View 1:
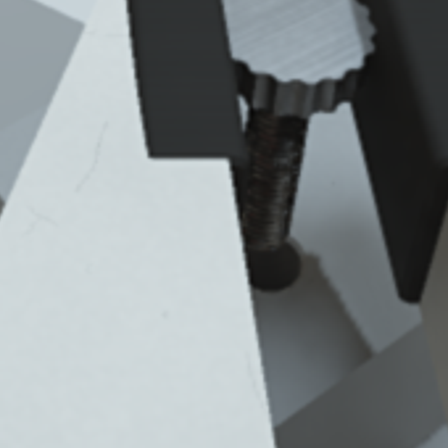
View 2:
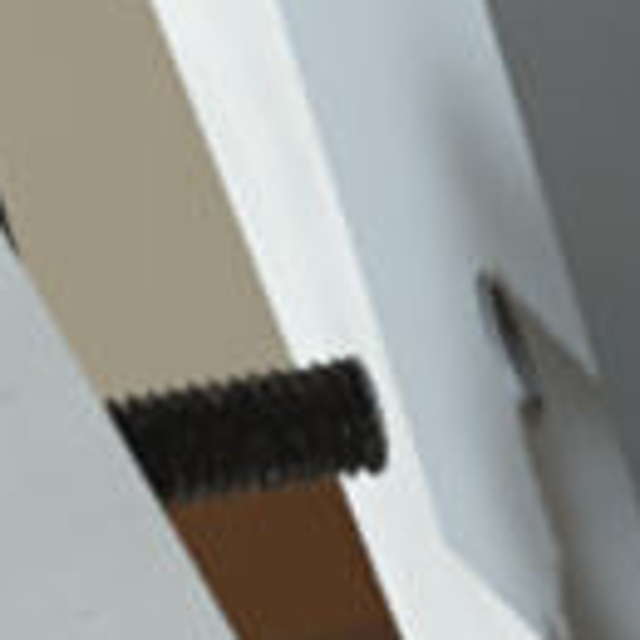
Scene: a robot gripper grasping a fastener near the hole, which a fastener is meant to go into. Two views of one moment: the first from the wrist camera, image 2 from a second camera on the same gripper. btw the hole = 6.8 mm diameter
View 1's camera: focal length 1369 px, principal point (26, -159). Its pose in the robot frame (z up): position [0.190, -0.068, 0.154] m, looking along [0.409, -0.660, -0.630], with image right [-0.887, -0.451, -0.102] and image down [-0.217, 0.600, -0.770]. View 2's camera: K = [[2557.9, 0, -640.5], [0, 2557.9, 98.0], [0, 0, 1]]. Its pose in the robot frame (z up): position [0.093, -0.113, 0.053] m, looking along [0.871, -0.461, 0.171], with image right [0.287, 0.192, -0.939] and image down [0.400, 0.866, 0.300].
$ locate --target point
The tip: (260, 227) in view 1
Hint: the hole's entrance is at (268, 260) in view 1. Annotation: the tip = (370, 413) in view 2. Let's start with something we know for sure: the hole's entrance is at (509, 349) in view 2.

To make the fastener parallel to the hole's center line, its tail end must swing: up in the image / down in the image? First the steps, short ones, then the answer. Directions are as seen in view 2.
Tip at (370, 413)
10 mm back along its center line: (155, 450)
If it were straight, that would be at (159, 471)
The difference has a component of 21.6 px up in the image
At about 21.48 px/mm, that's 21.6 / 21.48 = 1.0 mm
Its tail end leans asin(1.0 / 10) = 6° that way, so its tip points down in the image
Final answer: down

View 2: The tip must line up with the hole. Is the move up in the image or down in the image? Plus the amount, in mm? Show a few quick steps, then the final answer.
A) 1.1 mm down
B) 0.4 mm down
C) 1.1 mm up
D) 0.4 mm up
Tip at (370, 413), hole at (509, 349)
Gap along the axis ≈ 6.8 mm
Pushed straight in, it lands at (516, 373)
Its miss has a component of 24.4 px down in the image
Scale that way ≈ 22.03 px/mm
Offset = 24.4 / 22.03 = 1.1 mm
Final answer: C

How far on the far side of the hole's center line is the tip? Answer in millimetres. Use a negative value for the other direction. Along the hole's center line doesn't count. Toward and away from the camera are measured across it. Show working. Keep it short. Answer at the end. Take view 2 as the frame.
View 2: tip at (370, 413), hole at (509, 349)
View 1: tip at (260, 227), hole at (268, 260)
Let g be the gap along the axis, d the offset away from view 2's camera, and s the offset downward in view 2
s ≈ 1.1 mm
In view 2 it looks 6.7 mm out along the axis: 0.98 g + 0.2 d = 6.7
In view 1 it looks -0.9 mm across the axis (right is positive): -0.83 d - 0.56 s = -0.9
Solving: g = 6.8 mm, d = 0.3 mm
Final answer: 0.3
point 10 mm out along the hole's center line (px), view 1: (269, 202)
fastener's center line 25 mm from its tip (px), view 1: (288, 52)
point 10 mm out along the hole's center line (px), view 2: (294, 409)
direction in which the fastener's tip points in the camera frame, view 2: [0.97, -0.20, -0.15]
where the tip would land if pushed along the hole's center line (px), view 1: (259, 265)
